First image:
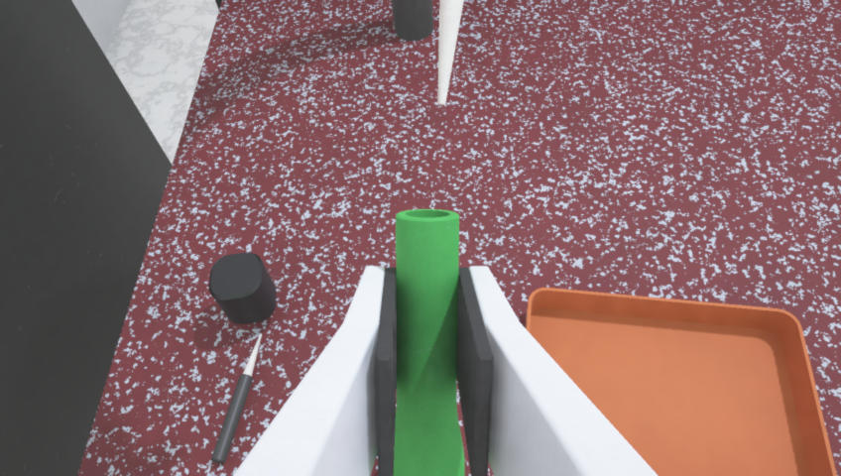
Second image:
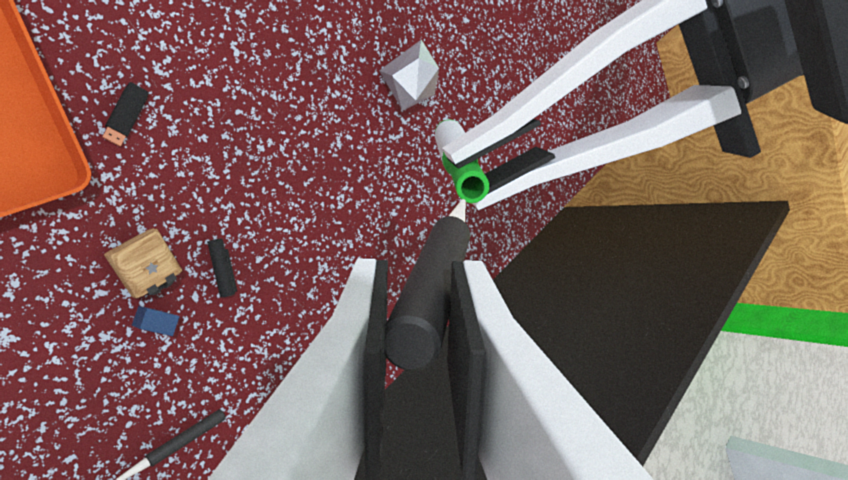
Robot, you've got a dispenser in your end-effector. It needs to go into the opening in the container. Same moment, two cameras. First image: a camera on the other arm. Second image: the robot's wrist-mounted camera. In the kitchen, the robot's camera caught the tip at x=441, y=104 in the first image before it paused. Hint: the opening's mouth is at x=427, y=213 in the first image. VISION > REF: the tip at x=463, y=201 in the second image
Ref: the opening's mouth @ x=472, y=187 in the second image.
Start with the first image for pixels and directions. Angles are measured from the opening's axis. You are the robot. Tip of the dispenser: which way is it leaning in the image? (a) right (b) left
b
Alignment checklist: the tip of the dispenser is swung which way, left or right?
left
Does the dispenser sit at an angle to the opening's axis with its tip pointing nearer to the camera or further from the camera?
Nearer
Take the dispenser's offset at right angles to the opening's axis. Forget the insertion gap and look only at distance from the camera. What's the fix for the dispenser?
Move it toward the camera.
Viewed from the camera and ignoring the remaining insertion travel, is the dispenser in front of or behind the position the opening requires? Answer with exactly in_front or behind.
behind
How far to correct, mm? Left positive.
2.6 mm
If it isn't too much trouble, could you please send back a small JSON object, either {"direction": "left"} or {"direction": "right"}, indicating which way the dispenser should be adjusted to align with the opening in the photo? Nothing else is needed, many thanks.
{"direction": "left"}
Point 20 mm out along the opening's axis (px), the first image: x=428, y=109
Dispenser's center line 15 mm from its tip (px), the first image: x=448, y=27
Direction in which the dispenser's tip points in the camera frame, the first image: [-0.10, 0.99, 0.05]
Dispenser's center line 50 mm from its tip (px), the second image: x=446, y=246
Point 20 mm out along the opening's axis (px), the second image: x=478, y=201
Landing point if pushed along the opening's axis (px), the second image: x=458, y=186
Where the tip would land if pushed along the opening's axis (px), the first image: x=440, y=210
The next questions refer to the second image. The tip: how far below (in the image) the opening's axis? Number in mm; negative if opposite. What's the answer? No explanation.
-0.3
